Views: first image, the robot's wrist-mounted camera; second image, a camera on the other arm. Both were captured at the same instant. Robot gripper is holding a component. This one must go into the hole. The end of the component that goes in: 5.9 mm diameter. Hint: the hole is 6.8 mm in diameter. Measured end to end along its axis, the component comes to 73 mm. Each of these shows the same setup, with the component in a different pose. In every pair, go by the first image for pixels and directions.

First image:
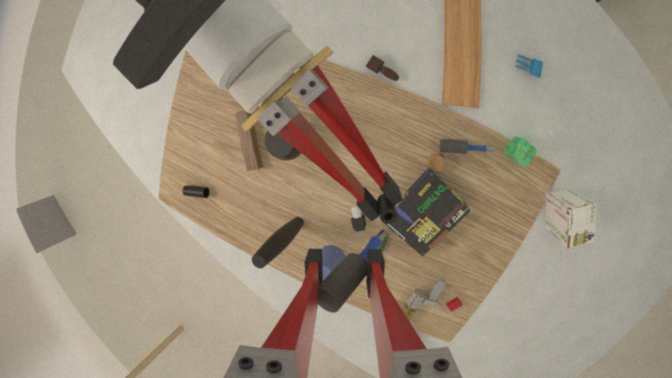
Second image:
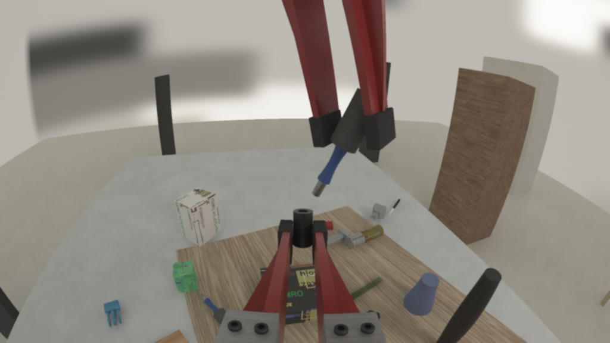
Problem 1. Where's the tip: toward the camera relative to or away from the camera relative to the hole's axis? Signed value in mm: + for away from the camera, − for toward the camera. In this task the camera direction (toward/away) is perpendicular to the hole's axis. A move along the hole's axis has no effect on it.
5.2

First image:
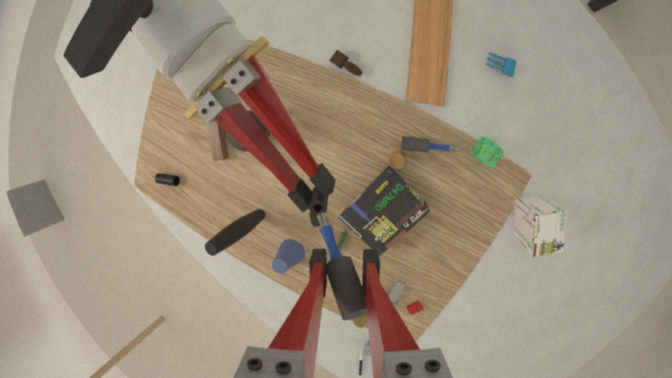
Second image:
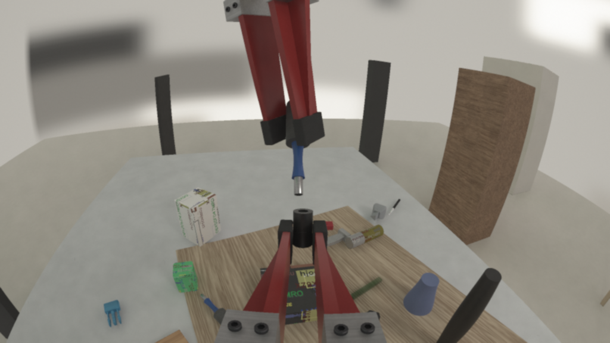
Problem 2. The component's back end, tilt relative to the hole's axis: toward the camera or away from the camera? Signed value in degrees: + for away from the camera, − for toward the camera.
19
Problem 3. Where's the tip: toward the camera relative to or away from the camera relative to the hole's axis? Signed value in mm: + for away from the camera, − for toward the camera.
-1.4

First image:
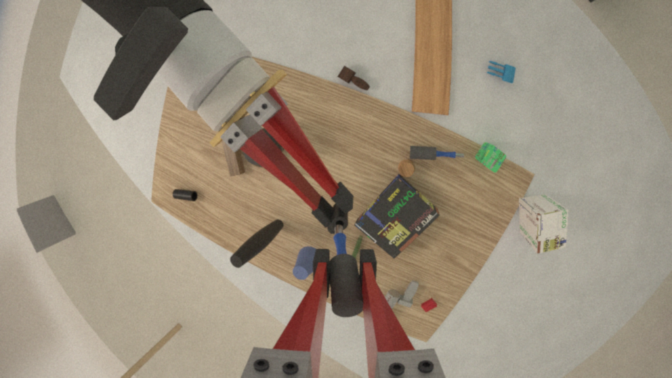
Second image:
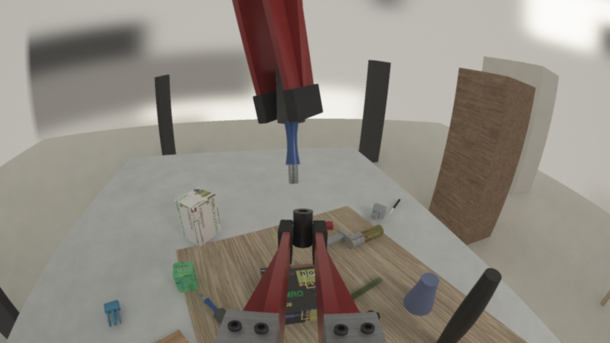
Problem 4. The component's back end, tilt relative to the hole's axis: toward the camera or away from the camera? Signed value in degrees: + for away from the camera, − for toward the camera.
1
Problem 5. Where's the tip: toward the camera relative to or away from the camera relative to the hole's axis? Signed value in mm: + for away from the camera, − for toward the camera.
-9.9

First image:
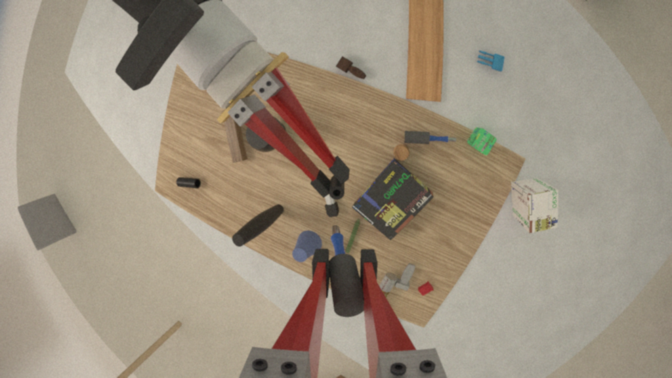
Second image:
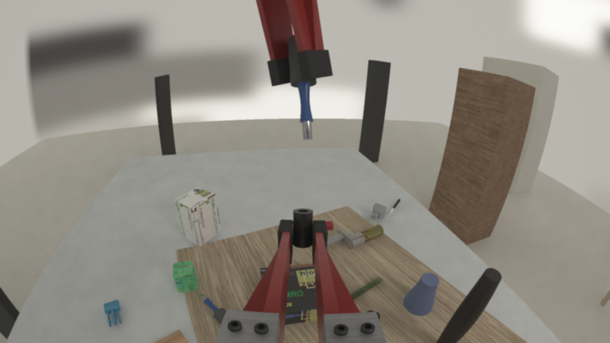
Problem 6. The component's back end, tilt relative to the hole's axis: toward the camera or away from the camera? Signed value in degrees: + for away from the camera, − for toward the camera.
1
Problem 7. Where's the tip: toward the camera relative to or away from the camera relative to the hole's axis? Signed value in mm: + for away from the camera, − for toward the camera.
3.7
